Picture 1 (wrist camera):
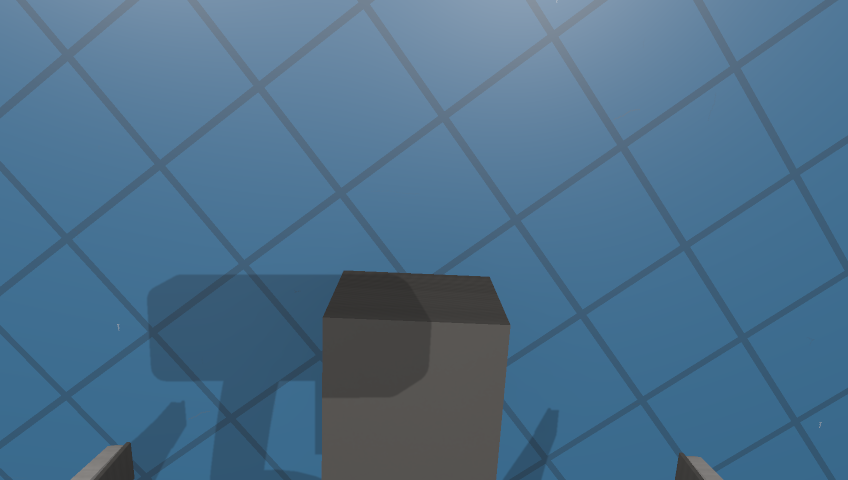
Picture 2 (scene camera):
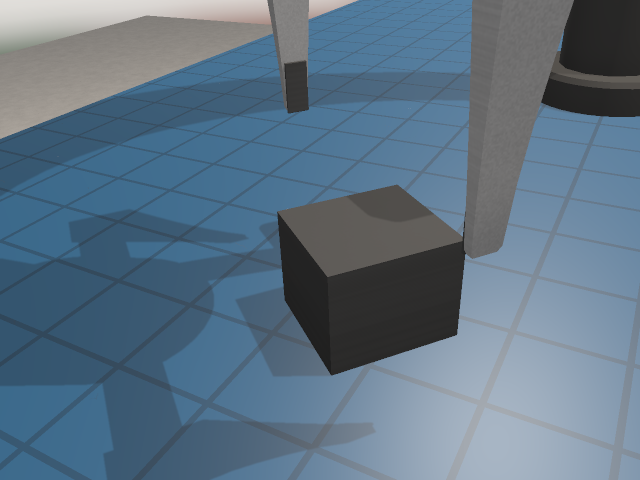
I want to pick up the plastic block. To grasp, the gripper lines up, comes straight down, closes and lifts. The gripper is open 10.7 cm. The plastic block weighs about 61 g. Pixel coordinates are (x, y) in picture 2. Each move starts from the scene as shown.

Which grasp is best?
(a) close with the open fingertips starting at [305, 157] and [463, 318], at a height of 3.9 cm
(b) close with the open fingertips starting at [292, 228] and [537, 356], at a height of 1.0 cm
(b)
